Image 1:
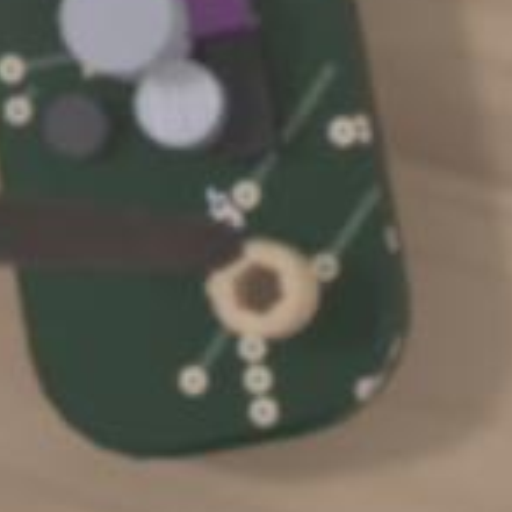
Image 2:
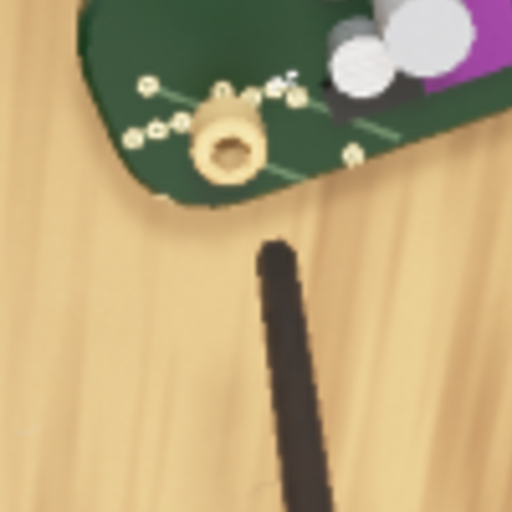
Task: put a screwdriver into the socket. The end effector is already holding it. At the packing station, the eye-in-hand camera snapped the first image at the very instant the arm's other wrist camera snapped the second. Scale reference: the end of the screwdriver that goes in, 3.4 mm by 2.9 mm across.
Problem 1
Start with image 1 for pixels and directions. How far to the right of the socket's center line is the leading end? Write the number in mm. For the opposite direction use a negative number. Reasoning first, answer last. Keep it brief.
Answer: Leading end at [223, 244], socket at [257, 288]
Gap along the axis ≈ 16.1 mm
Pushed straight in, it lands at [272, 253]
Its miss has a component of 14.5 px to the right
Scale that way ≈ 14.36 px/mm
Offset = 14.5 / 14.36 = 1.0 mm
Final answer: +1.0

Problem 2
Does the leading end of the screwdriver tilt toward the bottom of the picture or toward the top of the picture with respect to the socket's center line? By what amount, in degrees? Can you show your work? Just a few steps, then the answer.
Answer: Leading end at [223, 244]
30 mm back along its center line: [110, 236]
If it were straight, that would be at [107, 223]
The difference has a component of 13.8 px toward the bottom of the picture
At about 18.88 px/mm, that's 13.8 / 18.88 = 0.7 mm
Its rear end leans asin(0.7 / 30) = 1° that way, so its leading end points toward the top of the picture
Final answer: 1° up

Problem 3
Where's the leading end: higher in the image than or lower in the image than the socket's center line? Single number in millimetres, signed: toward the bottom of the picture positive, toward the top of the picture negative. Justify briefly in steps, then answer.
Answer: Leading end at [223, 244], socket at [257, 288]
Gap along the axis ≈ 16.1 mm
Pushed straight in, it lands at [272, 253]
Its miss has a component of 35.2 px toward the top of the picture
Scale that way ≈ 14.62 px/mm
Offset = 35.2 / 14.62 = 2.4 mm
Final answer: -2.4
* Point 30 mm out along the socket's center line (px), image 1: [157, 276]
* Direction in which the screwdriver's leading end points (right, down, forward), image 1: [0.14, 0.04, 0.99]
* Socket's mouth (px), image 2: [230, 153]
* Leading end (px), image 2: [275, 253]
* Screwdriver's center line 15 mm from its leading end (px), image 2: [289, 361]
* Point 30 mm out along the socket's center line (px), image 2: [259, 345]
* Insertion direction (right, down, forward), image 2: [-0.14, -0.41, 0.90]
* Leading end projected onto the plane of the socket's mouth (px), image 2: [258, 159]

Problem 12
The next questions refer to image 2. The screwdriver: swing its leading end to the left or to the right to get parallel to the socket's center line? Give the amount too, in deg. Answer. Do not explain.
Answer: 1° left

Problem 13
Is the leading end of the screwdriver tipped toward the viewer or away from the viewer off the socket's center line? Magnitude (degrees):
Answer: 0°
